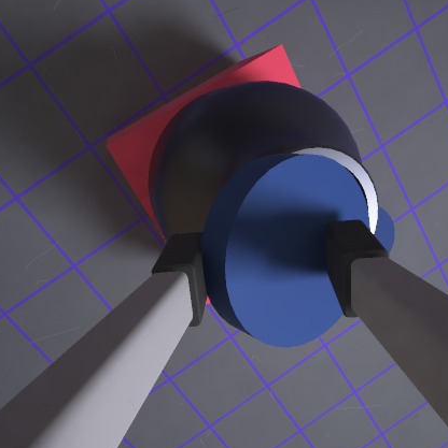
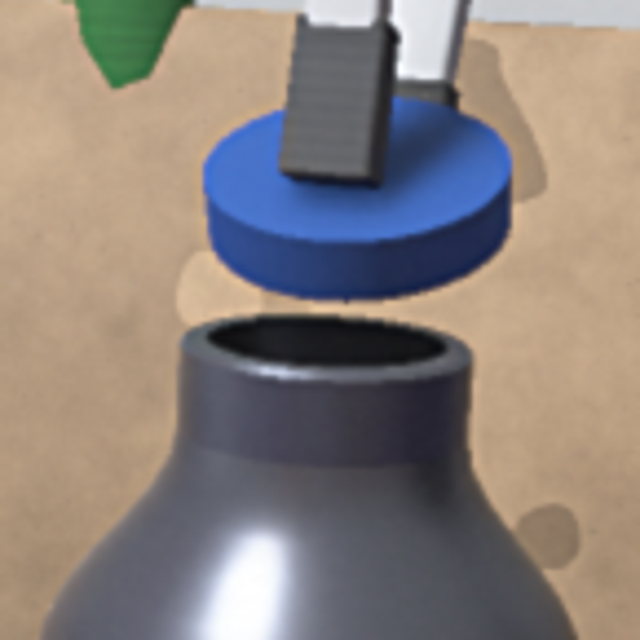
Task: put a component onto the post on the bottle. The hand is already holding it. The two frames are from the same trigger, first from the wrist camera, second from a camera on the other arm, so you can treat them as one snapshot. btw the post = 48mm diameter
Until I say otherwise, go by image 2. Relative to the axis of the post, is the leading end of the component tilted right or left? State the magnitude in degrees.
Right, 5.5°
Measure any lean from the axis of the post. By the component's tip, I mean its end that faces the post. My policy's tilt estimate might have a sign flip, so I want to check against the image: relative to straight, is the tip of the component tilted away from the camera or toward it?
The tip is tilted away from the camera.
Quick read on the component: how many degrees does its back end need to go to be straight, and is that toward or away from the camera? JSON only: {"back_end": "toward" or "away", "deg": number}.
{"back_end": "away", "deg": 20.9}
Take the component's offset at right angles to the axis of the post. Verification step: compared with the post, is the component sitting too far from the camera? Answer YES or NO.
YES
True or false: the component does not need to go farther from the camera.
True
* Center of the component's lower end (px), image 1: [276, 246]
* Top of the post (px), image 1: [312, 220]
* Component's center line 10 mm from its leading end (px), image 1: [301, 253]
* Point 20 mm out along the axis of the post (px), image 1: [341, 236]
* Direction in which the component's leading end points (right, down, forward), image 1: [-0.55, -0.19, 0.81]
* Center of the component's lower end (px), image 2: [360, 224]
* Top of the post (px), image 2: [327, 341]
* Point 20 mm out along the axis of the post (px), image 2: [333, 218]
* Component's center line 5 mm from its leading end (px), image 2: [358, 198]
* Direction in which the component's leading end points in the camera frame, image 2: [0.03, 0.83, 0.56]
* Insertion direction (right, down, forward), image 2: [-0.06, 0.97, 0.22]
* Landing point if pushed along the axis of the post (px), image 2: [355, 321]
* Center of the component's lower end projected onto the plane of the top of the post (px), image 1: [259, 232]
